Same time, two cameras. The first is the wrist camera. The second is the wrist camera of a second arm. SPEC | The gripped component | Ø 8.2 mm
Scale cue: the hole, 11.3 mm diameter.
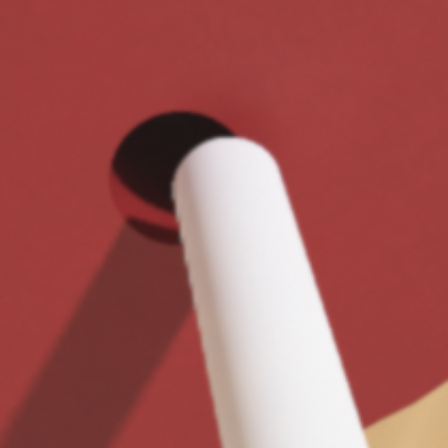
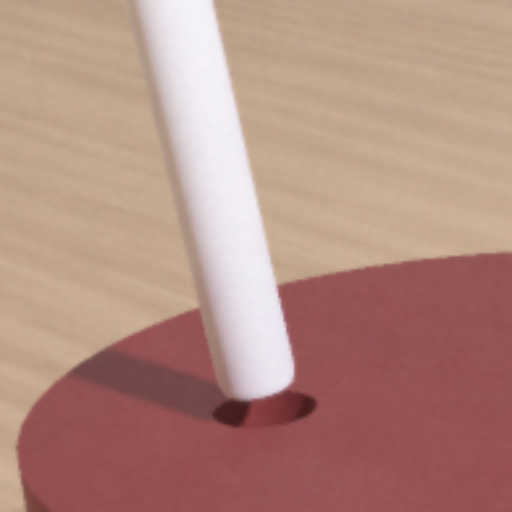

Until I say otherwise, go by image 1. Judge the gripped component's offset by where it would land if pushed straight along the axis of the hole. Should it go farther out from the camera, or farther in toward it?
Farther out from the camera, 0.9 mm.
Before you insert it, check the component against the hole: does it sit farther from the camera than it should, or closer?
Closer
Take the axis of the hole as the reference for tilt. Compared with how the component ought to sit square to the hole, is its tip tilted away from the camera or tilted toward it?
Toward it
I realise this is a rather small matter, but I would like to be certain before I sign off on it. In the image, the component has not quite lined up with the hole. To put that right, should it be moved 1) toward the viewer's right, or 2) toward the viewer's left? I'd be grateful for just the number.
2
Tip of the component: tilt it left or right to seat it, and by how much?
Right by 4°
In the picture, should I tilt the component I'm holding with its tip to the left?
No
